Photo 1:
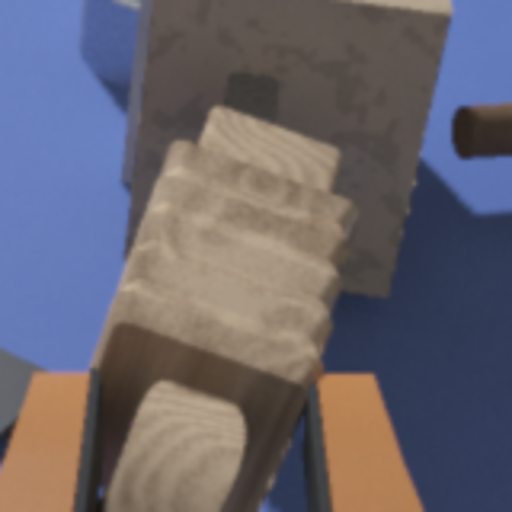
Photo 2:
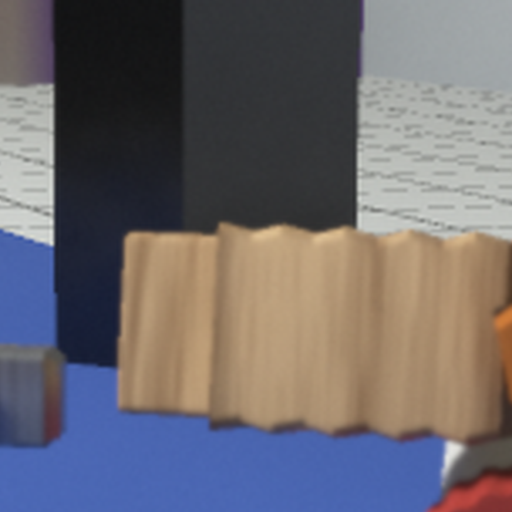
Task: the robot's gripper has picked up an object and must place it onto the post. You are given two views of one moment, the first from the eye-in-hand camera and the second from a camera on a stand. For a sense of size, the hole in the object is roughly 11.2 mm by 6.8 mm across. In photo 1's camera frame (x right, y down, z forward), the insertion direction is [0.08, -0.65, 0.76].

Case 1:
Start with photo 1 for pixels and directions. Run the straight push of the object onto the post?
Not yet. Swing the object's tail end 6° right, pivoting on its leading end. Twist it 10° counterclockwise, as seen from its tail end. Move the object 1.3 mm left and 8.0 mm away from the camera. Then slide it straight on.
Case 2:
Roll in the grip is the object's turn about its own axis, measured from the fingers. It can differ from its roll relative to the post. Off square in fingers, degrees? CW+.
+17°
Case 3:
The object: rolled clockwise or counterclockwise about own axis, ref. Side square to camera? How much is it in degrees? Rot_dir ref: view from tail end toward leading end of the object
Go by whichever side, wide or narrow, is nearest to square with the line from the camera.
Clockwise, 4°
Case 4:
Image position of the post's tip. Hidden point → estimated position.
[238, 217]
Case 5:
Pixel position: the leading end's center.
[251, 198]
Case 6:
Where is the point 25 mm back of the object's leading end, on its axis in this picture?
[209, 338]
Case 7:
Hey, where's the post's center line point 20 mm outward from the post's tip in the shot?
[227, 325]
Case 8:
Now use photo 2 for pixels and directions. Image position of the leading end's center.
[139, 323]
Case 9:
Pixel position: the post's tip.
[62, 397]
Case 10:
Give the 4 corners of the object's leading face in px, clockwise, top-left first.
[124, 231], [162, 239], [153, 410], [115, 412]
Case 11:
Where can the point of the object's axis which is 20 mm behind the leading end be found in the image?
[325, 332]
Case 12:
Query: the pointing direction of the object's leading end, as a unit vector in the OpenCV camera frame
[-0.95, -0.05, 0.31]
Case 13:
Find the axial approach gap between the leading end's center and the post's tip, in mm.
8.2 mm
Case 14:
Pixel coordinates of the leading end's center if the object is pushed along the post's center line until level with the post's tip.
[63, 321]
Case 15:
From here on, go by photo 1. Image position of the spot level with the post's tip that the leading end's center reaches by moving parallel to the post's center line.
[255, 156]
